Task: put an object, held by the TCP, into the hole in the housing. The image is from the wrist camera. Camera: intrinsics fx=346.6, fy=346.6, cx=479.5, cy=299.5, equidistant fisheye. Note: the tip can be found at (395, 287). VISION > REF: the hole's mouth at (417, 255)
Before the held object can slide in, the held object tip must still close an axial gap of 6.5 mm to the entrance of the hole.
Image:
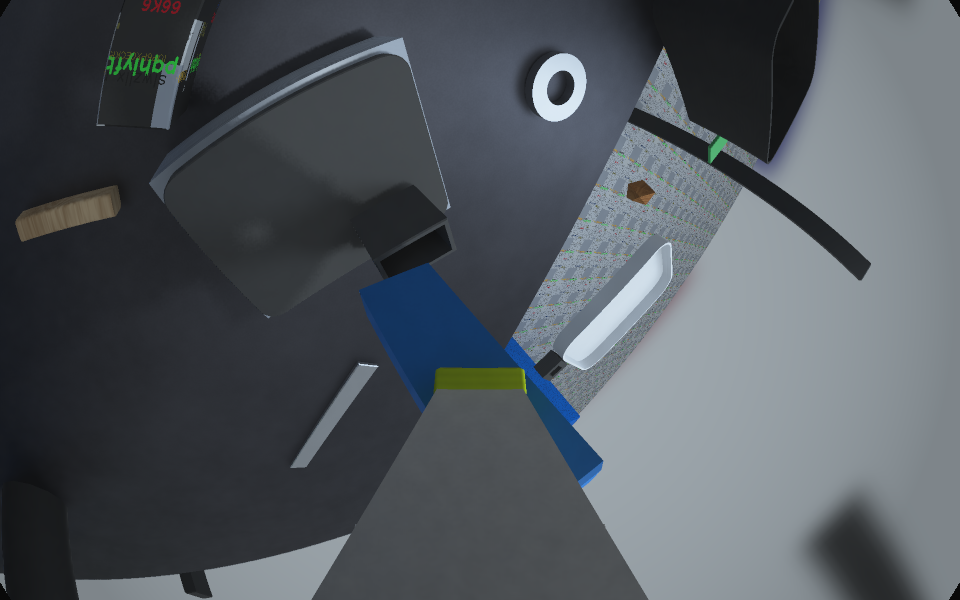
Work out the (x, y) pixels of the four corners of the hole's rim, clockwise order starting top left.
(379, 261), (444, 224), (452, 249), (392, 284)
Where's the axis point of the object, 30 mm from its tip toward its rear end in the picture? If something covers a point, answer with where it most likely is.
(449, 364)
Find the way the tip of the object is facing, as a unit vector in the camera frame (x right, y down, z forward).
[-0.54, -0.58, 0.61]
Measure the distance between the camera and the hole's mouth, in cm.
10.1 cm
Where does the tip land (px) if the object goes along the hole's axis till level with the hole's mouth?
(387, 273)
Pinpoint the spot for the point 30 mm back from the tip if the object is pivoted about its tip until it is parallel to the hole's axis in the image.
(449, 369)
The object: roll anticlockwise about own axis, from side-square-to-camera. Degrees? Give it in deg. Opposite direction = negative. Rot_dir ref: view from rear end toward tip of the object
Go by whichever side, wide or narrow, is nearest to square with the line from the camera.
-16
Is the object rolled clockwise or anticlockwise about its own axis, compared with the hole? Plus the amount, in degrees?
Clockwise, 13 degrees
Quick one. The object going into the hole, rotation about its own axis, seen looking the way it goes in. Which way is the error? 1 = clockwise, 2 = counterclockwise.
1
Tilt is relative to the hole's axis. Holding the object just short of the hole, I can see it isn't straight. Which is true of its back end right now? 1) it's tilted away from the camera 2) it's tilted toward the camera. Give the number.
2
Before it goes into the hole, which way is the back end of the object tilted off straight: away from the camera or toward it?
The back end is tilted 4° toward the camera.
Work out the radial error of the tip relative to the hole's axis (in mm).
10.3 mm
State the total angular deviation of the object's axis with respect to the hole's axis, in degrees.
4 degrees
